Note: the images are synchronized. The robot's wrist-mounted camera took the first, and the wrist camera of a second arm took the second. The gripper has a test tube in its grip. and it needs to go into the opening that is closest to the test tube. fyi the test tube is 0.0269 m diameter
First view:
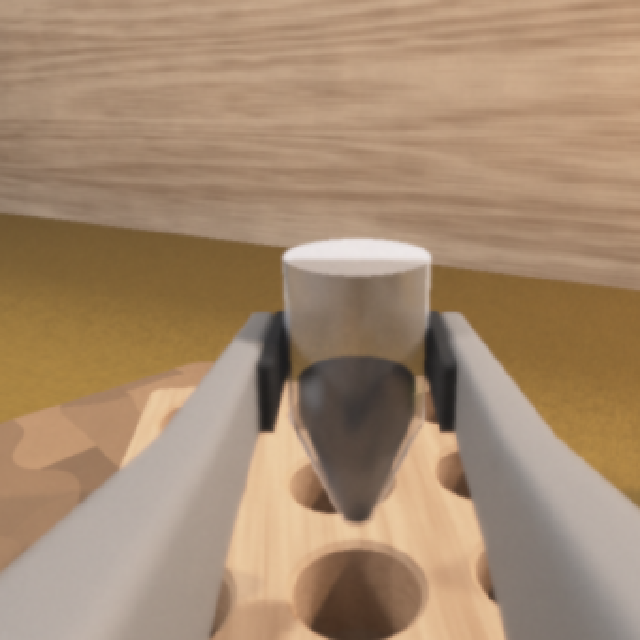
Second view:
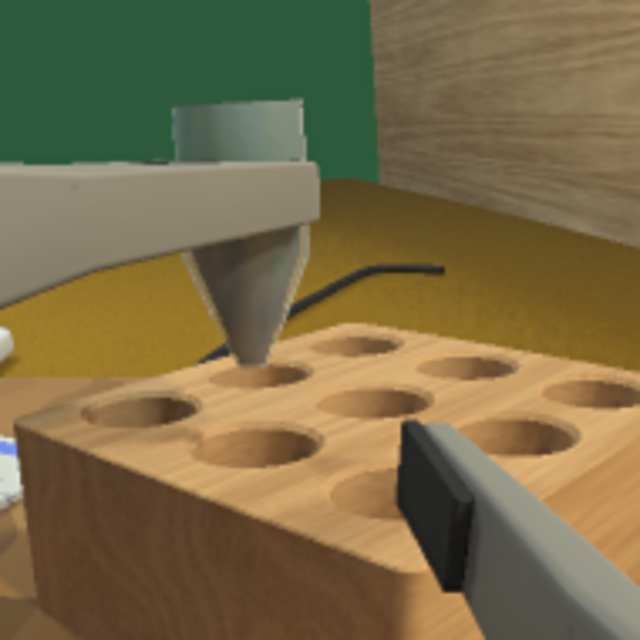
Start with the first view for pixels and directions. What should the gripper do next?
It's lined up and straight, so slide it straight in.
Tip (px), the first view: (357, 516)
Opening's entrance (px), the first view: (357, 586)
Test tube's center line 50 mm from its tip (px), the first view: (357, 288)
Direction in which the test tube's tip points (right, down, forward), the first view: [0.00, 0.95, 0.31]
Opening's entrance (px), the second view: (255, 442)
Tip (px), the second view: (252, 366)
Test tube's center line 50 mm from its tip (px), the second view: (238, 133)
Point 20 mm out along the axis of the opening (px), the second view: (250, 355)
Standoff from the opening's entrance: 17.6 mm
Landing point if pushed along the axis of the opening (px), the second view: (256, 442)
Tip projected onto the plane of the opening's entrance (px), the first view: (357, 585)
